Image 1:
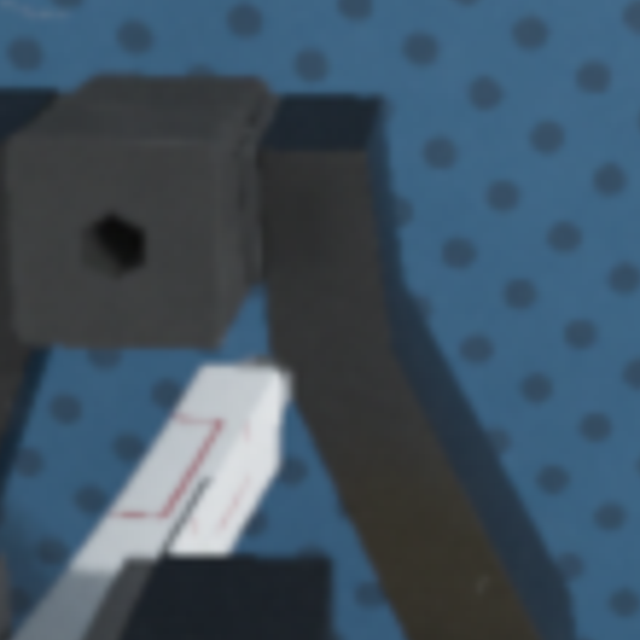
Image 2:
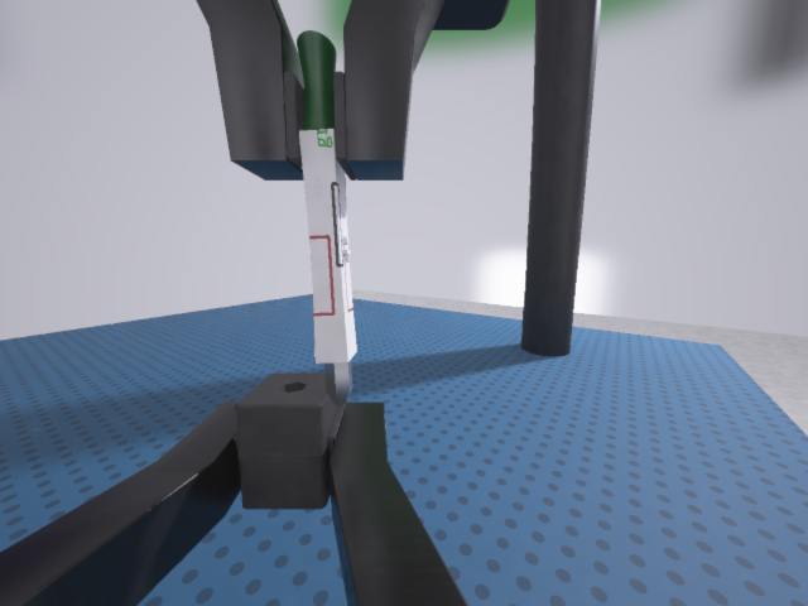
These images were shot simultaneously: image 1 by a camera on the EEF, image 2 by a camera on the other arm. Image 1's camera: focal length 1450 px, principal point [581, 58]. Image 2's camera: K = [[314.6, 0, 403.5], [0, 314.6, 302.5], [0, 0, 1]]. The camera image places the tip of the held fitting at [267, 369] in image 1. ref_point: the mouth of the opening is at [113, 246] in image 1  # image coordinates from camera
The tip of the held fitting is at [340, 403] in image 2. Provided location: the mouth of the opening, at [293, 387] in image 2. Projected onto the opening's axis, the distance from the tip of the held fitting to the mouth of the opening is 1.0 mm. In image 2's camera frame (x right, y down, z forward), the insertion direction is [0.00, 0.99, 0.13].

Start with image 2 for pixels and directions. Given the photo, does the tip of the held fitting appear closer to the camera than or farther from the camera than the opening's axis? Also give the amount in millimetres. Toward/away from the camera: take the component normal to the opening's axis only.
14.2 mm closer

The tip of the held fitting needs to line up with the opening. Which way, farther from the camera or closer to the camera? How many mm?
14.2 mm farther

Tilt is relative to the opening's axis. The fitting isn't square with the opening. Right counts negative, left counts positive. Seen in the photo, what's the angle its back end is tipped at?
2°

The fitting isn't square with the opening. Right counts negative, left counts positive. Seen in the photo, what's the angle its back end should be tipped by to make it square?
-2°

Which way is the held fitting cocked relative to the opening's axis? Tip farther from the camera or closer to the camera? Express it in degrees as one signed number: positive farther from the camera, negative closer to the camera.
-3

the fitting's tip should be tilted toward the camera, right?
no
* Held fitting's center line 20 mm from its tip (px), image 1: [204, 476]
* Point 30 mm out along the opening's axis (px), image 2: [287, 259]
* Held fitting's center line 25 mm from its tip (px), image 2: [332, 279]
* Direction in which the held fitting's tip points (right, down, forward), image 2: [0.04, 0.99, 0.10]
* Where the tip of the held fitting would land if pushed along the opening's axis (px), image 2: [340, 408]
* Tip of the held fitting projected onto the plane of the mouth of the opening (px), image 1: [270, 364]

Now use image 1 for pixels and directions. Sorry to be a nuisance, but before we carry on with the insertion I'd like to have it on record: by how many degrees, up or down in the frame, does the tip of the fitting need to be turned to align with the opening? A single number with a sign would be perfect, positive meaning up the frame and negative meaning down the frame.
+2°

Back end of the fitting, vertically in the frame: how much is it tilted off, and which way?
2°, up
